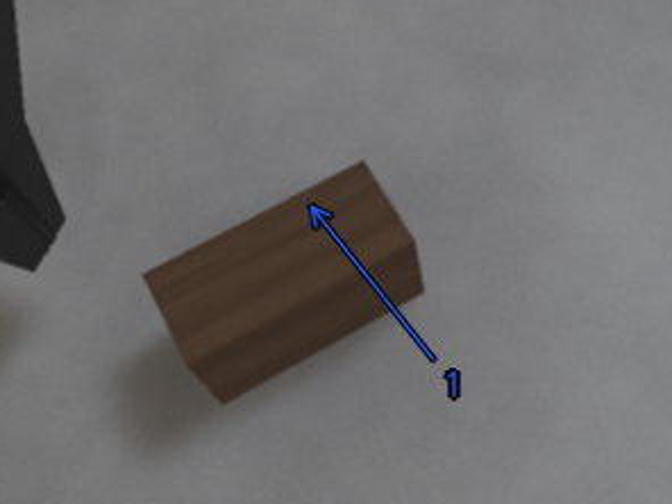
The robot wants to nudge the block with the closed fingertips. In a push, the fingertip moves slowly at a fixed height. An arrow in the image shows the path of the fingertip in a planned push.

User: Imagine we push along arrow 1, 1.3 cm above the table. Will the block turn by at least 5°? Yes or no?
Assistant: Yes
